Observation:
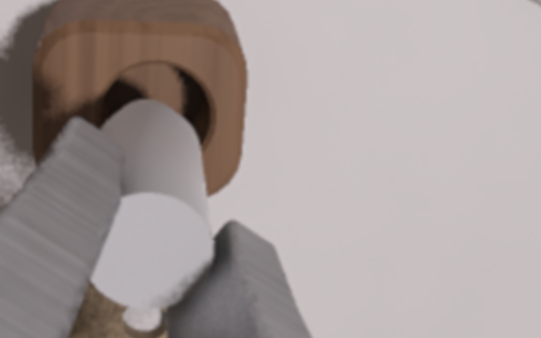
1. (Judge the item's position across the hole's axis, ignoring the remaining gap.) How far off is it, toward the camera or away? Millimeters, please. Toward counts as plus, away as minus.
-2 mm
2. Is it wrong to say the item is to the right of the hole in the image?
Yes
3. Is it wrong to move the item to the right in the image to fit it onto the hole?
No
